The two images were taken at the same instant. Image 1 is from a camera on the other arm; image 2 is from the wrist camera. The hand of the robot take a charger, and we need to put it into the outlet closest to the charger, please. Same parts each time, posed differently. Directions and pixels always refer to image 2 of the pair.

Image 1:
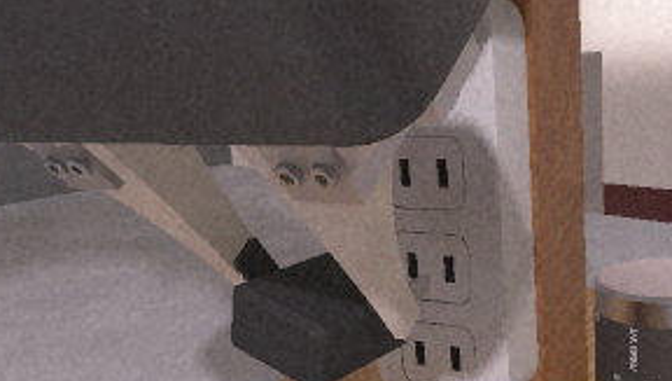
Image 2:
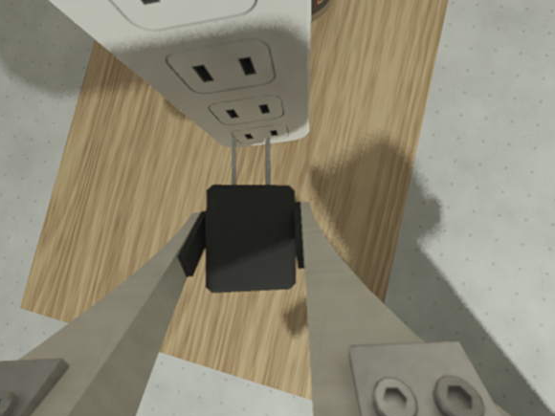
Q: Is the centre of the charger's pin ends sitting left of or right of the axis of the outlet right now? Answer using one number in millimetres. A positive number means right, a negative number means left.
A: -0.1
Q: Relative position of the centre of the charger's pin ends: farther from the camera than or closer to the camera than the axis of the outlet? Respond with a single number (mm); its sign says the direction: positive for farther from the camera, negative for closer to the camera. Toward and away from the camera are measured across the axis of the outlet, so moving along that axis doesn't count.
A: -0.5
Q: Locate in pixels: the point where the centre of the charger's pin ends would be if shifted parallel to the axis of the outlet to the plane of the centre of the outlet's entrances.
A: (248, 111)
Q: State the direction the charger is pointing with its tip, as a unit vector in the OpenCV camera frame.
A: [-0.01, -1.00, 0.08]

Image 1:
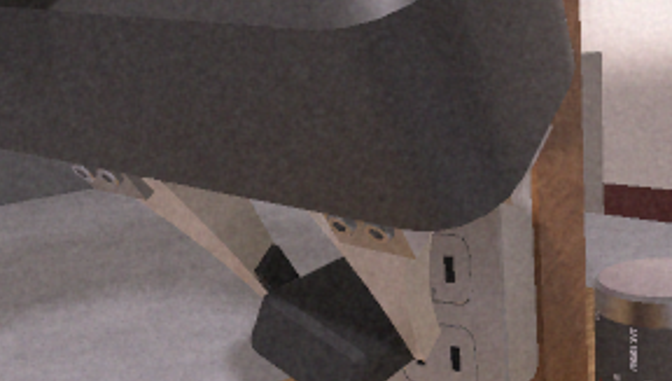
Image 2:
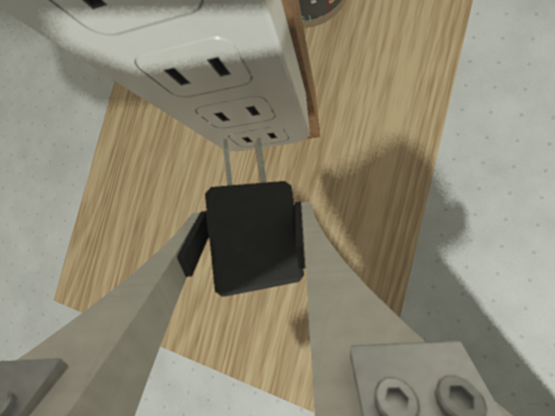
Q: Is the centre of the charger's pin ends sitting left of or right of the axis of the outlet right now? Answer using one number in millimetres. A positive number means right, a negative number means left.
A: +0.8
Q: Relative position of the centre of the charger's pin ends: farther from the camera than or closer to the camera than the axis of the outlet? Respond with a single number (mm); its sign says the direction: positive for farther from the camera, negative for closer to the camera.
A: +2.5
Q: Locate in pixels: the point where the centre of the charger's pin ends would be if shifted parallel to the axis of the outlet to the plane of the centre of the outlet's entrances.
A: (239, 116)
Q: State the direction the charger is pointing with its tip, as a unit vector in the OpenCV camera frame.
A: [-0.14, -0.98, 0.12]

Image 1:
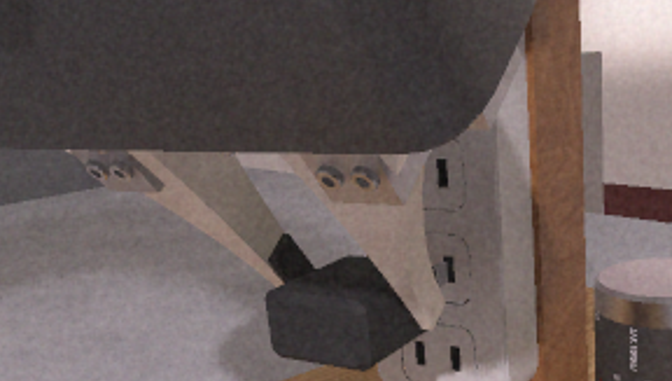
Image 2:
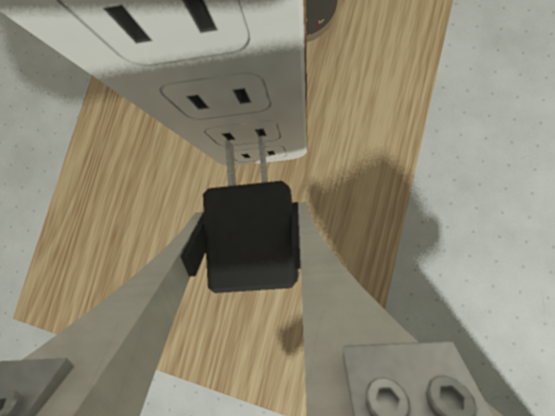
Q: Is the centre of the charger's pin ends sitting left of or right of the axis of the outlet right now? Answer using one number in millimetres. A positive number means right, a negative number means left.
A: 0.0
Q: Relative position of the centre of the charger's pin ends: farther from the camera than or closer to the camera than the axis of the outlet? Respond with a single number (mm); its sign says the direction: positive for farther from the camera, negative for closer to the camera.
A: 0.0
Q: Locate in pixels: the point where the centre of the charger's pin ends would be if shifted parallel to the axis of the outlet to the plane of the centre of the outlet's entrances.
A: (244, 134)
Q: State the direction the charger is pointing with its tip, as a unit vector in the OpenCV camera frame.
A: [-0.09, -0.99, 0.11]

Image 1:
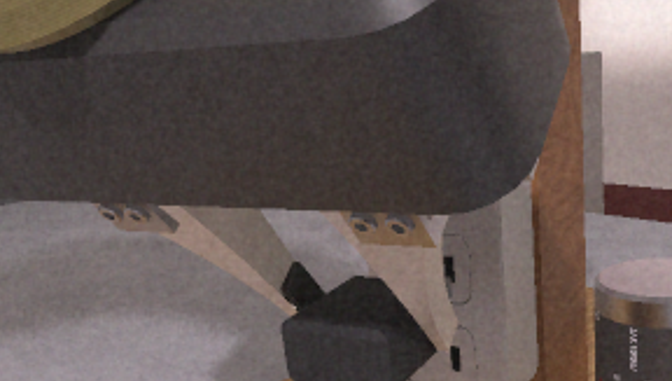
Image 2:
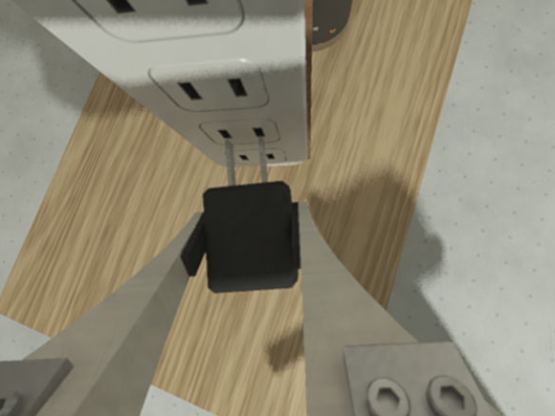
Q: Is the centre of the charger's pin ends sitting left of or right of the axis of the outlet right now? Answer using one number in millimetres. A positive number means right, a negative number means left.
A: +1.2
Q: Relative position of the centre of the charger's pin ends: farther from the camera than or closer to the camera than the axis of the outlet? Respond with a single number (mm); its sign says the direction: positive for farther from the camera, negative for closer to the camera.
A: +5.0
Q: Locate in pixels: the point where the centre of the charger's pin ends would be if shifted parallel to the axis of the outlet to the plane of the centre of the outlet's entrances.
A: (245, 138)
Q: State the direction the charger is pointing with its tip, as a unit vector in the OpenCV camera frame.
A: [-0.09, -0.99, 0.11]

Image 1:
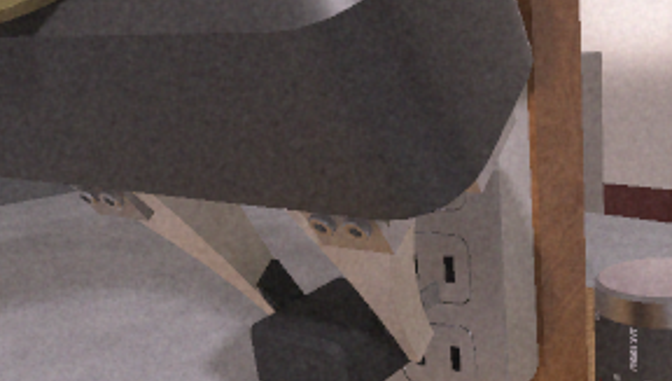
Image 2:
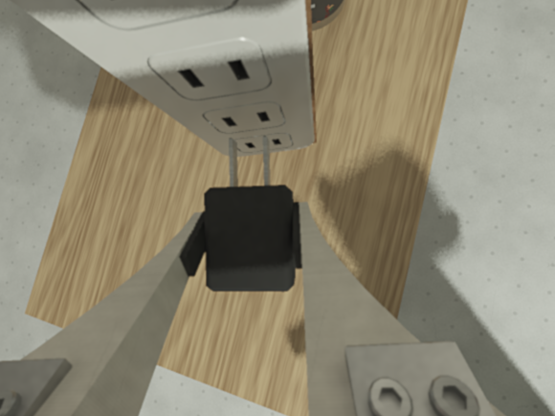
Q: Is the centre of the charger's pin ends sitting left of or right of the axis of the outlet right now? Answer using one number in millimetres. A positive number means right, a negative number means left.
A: +0.5
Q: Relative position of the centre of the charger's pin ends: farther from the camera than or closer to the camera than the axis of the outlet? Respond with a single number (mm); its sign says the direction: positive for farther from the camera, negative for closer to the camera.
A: +4.5
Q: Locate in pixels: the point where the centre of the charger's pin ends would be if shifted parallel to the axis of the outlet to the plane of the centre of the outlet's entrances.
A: (248, 124)
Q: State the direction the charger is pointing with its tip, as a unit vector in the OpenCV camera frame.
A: [-0.03, -1.00, 0.02]
